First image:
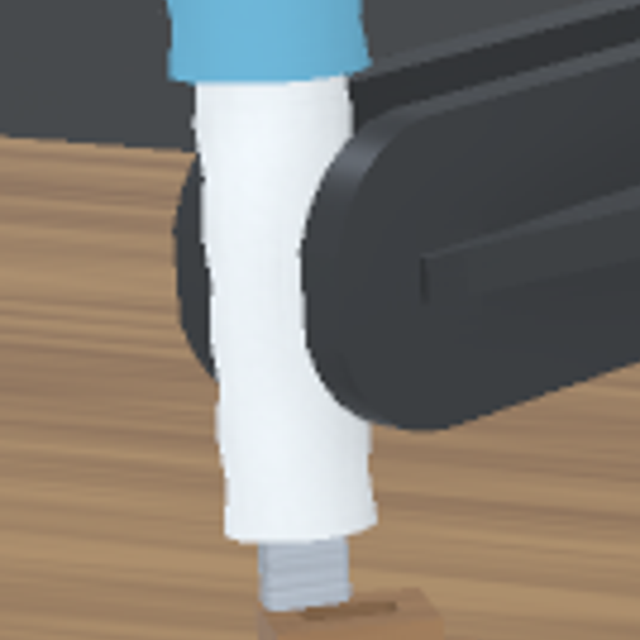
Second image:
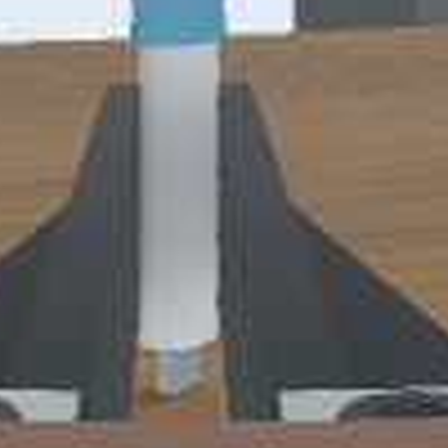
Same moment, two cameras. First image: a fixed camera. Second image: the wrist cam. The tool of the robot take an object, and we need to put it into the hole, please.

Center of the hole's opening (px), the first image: (349, 610)
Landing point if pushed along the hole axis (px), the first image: (306, 610)
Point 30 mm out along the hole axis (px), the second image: (155, 98)
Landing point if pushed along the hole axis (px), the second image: (179, 390)
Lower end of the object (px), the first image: (306, 602)
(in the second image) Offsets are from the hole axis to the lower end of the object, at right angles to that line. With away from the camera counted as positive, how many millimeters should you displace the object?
-1.5 mm
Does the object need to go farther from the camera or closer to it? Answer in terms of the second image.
Closer to the camera, by 1.5 mm.
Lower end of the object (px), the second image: (179, 385)
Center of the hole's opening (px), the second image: (156, 395)
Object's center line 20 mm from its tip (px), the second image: (179, 191)
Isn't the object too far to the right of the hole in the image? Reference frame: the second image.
Yes
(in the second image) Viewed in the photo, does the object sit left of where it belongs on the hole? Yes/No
No
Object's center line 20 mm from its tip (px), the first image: (286, 303)
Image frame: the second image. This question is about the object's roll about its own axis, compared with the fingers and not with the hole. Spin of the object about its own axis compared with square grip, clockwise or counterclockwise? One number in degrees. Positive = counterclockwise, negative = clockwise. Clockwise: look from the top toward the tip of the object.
-30
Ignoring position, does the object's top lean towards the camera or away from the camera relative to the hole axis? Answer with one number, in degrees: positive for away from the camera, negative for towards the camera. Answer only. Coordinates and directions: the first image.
0
